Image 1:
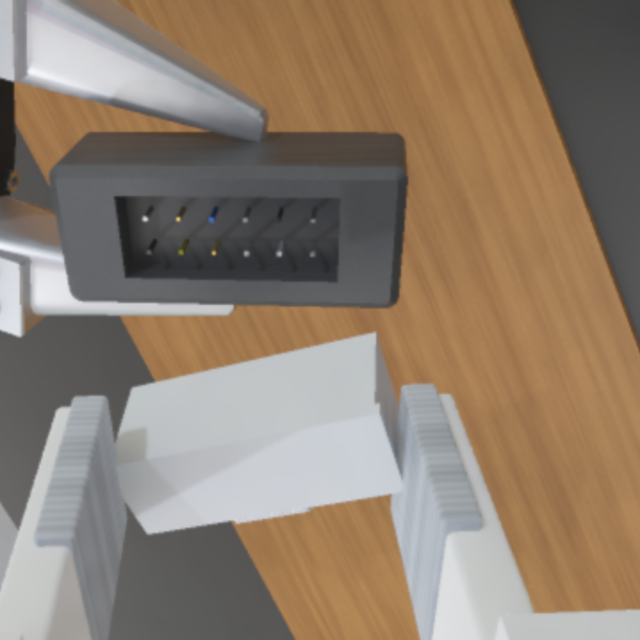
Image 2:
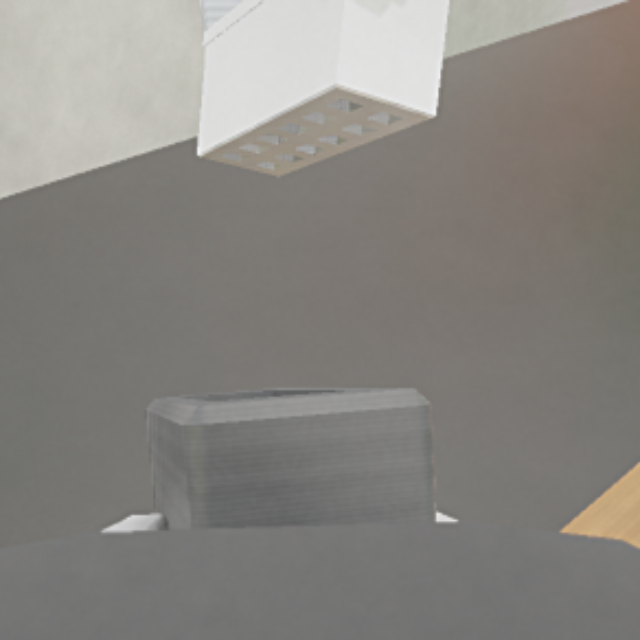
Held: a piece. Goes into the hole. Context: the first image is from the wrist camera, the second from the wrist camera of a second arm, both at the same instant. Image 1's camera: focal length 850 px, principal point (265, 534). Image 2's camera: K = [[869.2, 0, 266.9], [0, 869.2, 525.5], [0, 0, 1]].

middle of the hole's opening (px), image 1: (227, 239)
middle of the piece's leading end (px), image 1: (264, 396)
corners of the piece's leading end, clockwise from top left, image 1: (132, 386), (375, 330), (398, 405), (170, 451)
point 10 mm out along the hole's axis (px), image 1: (219, 261)
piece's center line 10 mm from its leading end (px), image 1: (258, 440)
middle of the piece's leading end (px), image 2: (302, 139)
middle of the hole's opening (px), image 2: (250, 394)
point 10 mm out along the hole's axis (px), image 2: (244, 315)
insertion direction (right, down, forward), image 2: [0.07, 0.98, 0.17]
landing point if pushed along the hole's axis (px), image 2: (318, 387)
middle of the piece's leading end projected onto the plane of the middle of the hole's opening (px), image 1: (284, 303)

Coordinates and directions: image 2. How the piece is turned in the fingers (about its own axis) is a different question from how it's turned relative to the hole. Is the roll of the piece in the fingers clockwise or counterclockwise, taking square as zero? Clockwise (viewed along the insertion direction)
counterclockwise

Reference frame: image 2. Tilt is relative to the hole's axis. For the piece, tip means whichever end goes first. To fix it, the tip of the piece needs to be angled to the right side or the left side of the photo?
It needs to be angled to the right side.

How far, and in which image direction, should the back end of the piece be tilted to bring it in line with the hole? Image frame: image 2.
10° to the left

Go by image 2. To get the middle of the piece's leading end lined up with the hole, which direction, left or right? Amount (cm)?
0.9 cm left

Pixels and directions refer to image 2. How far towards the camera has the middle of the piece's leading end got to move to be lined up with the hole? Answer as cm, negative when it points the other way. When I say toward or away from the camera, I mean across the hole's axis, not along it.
1.2

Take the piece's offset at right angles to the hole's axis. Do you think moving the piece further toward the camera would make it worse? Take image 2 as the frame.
No

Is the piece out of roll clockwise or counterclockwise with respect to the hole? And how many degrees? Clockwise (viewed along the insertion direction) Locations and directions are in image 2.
17 degrees counterclockwise

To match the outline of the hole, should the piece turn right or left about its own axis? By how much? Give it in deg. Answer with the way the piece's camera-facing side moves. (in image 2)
17 degrees left

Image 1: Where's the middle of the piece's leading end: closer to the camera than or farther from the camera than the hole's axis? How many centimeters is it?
0.8 cm farther

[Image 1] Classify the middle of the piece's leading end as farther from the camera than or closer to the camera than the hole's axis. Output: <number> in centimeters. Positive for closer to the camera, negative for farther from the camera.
-0.8

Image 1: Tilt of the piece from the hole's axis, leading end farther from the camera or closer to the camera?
closer

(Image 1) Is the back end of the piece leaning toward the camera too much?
No
